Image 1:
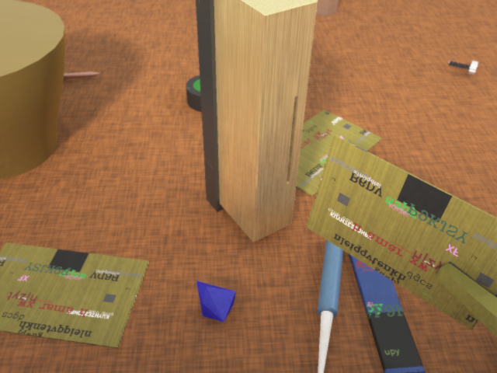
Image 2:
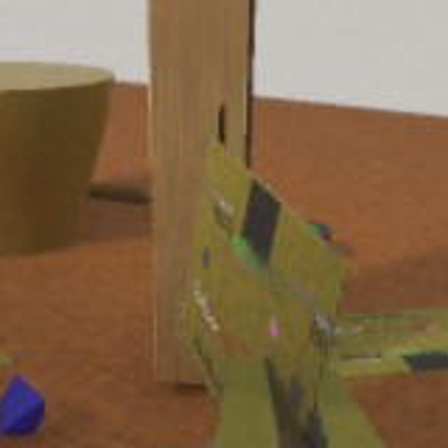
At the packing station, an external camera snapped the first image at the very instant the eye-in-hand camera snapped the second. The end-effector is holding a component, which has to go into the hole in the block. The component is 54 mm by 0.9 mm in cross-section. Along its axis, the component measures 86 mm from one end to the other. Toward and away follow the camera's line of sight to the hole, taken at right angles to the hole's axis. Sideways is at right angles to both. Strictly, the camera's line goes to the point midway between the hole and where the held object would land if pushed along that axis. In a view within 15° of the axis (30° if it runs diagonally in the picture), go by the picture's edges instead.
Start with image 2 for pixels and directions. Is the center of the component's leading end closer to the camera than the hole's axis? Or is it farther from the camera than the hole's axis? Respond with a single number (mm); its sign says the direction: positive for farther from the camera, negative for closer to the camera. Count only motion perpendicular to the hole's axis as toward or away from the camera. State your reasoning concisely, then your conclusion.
Image 2: tip at (195, 237), hole at (220, 199)
Image 1: tip at (319, 184), hole at (291, 143)
Let g be the gap along the axis, d the offset away from image 2's camera, and s the offset to the right in image 2
s ≈ -5.3 mm
In image 2 it looks 10.7 mm out along the axis: 0.27 g + 0.96 d + 0.04 s = 10.7
In image 1 it looks 22.1 mm out along the axis: 0.8 g + 0.39 d + 0.46 s = 22.1
Solving: g = 29.1 mm, d = 3.2 mm
Answer: +3.2
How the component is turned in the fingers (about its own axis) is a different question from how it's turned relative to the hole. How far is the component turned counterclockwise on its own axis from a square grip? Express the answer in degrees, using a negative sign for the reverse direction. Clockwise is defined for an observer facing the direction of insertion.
0
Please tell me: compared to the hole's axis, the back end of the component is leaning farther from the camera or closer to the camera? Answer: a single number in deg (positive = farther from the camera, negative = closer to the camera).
0
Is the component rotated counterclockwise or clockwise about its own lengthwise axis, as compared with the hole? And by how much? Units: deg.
9° clockwise
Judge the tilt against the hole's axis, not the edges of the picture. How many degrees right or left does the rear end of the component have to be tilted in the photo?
17° left.
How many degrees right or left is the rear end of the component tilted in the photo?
17° right.
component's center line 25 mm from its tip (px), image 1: (366, 210)
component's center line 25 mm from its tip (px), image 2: (219, 273)
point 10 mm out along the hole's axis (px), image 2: (219, 209)
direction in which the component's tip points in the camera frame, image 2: [-0.27, -0.46, 0.85]
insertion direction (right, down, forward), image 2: [0.03, -0.43, 0.90]
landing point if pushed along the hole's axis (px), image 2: (201, 207)
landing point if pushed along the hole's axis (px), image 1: (282, 150)
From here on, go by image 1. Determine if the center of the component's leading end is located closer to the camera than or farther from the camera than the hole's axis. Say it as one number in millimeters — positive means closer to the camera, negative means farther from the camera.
+1.8
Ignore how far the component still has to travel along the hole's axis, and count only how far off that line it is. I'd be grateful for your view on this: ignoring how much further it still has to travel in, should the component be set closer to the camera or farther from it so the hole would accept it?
farther
